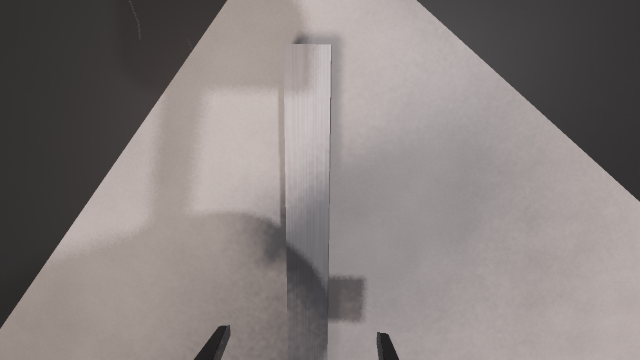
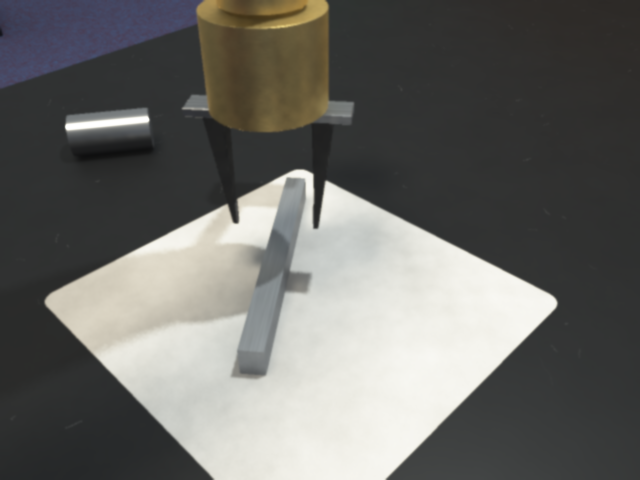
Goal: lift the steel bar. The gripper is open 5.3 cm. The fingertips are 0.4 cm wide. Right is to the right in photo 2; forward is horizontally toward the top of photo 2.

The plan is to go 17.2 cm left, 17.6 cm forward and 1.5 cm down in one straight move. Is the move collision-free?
No.
